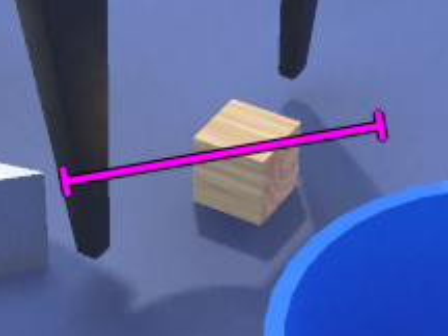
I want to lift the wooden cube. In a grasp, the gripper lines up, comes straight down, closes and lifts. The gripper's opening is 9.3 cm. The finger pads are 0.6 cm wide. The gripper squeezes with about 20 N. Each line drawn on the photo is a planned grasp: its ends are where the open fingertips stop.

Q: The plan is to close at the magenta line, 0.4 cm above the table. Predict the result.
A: It slips out as the fingers close.
